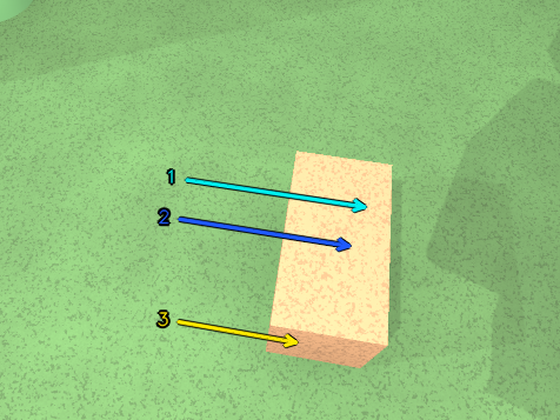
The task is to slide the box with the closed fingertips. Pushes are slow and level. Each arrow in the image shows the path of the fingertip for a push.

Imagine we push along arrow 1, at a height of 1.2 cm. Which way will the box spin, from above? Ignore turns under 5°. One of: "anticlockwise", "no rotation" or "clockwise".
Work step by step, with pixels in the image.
The push goes from (187, 180) to (363, 206).
In the image, it goes mostly right.
The center of mass is at (328, 259). Projected to the push's height, it's at (325, 265).
The push's line passes above the center of mass.
Pushing right, above the center of mass, turns it clockwise.
Answer: clockwise
